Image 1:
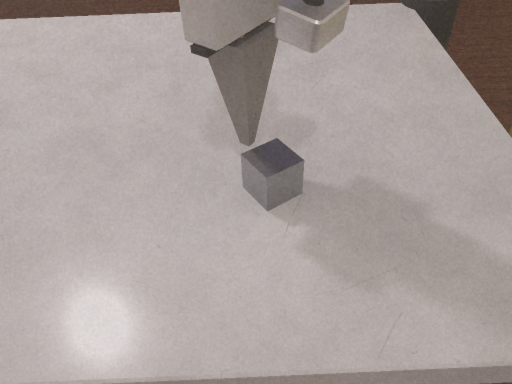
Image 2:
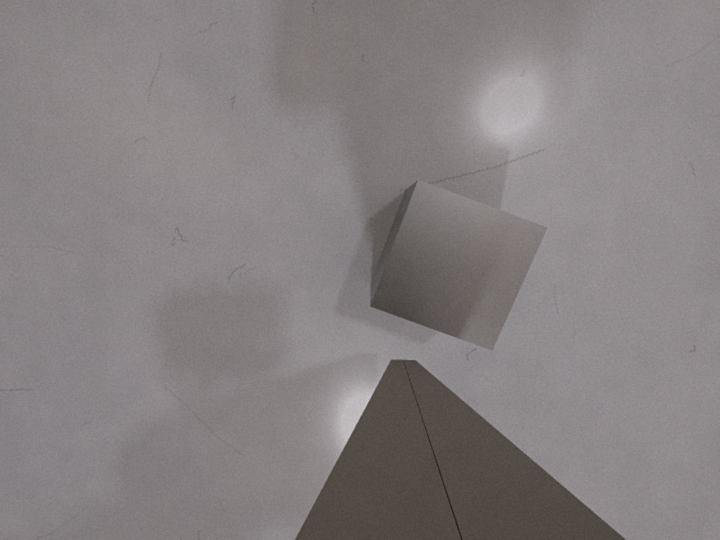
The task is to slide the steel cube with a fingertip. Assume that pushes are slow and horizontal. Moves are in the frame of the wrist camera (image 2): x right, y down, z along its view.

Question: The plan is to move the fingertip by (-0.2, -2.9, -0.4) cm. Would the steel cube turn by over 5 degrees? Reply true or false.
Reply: true

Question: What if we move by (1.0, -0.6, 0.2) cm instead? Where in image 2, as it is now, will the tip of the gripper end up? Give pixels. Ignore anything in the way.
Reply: (431, 354)

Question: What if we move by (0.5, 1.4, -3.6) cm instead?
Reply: (442, 482)
